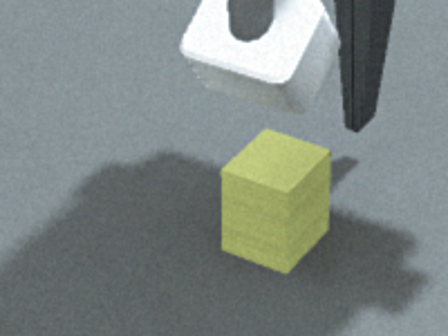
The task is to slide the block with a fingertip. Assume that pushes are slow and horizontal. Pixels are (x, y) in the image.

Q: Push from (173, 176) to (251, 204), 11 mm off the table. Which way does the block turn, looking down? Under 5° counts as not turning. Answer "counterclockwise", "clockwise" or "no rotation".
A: no rotation
